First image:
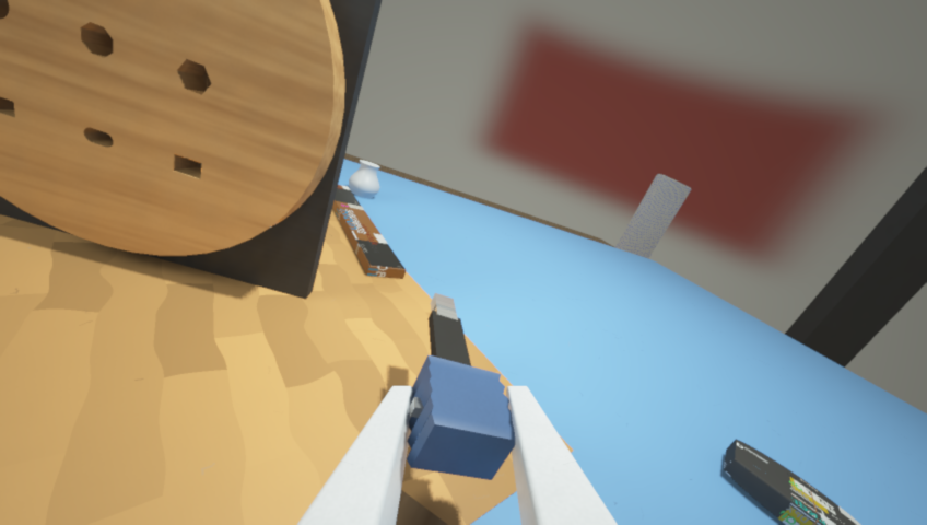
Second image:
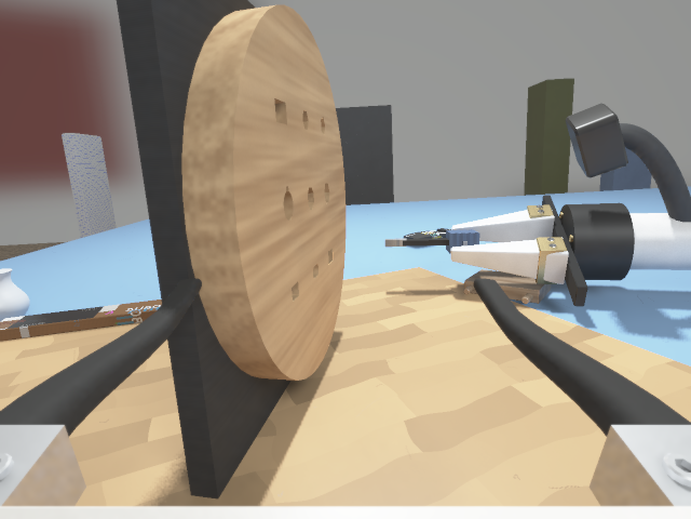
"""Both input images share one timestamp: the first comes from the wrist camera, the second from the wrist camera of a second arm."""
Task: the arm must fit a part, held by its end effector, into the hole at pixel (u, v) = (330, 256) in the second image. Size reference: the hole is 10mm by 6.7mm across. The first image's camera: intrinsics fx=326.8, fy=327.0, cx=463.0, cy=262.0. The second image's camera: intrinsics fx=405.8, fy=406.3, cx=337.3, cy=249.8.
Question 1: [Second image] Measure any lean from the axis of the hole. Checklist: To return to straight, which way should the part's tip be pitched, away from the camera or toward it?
The tip should be pitched 5° away from the camera.
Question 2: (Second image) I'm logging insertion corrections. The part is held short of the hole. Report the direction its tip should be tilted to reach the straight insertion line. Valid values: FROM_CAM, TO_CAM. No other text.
FROM_CAM
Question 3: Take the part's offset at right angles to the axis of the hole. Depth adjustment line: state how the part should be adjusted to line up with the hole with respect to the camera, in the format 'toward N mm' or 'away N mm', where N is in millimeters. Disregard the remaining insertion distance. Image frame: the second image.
toward 116 mm
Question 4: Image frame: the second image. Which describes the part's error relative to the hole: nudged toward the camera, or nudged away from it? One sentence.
It's nudged away from the camera.
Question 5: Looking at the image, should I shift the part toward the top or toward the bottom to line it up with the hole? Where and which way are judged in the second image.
Shift it toward the bottom of the image.
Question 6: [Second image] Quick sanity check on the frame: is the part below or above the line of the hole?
Above
